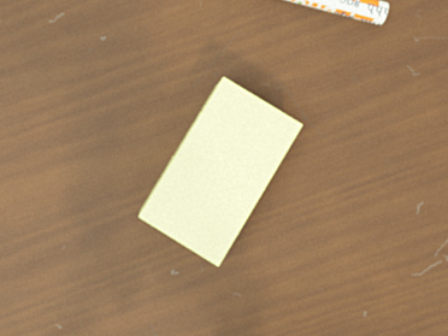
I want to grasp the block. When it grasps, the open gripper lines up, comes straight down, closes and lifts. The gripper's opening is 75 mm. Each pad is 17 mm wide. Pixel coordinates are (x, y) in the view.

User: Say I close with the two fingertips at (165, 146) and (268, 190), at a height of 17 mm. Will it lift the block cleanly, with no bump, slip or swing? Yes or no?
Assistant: Yes
